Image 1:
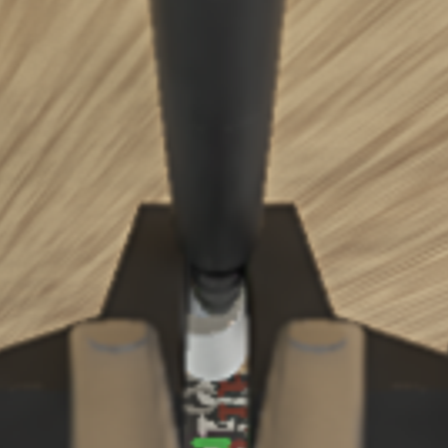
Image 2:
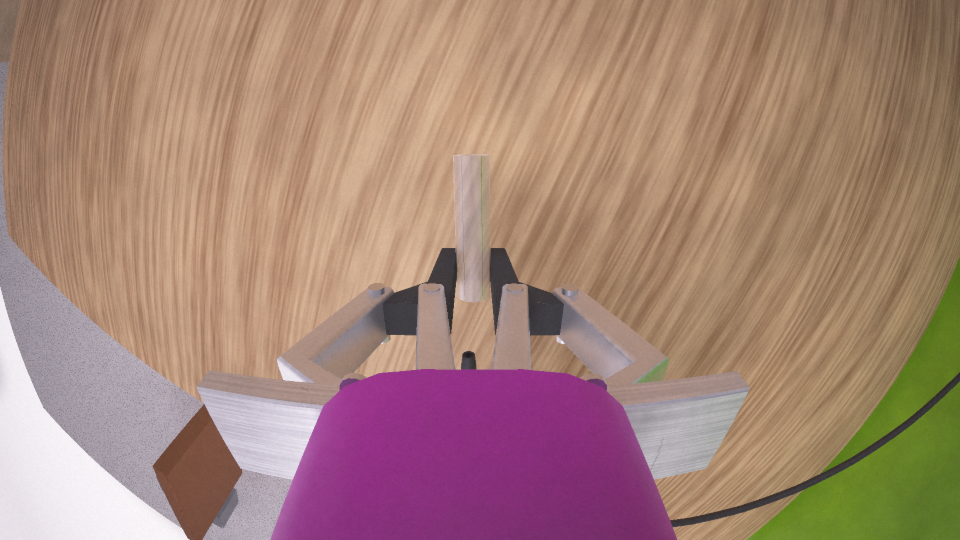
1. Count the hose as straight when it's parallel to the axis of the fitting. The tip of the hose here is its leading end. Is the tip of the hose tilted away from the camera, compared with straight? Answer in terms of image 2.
No

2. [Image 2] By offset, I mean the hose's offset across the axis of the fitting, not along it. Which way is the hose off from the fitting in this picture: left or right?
right

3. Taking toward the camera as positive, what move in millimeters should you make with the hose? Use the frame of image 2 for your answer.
6.0 mm

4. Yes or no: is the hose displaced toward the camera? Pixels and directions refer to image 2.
No
